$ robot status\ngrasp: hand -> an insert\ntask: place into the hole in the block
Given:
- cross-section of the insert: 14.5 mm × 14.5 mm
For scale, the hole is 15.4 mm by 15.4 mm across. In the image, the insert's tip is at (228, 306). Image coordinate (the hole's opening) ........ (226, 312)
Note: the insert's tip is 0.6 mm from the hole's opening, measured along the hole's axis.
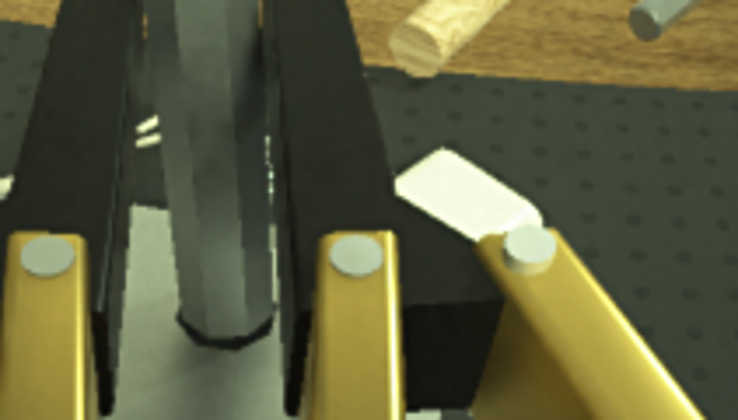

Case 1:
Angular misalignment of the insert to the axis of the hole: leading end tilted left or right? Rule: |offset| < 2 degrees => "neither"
right
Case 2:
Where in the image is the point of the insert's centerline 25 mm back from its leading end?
(219, 199)
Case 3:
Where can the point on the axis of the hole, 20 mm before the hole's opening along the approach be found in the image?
(229, 229)
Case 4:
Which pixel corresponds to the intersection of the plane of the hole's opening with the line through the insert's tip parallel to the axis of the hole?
(227, 309)
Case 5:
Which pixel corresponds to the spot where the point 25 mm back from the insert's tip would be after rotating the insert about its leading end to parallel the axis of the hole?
(232, 199)
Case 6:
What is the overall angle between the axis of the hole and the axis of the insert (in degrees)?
4
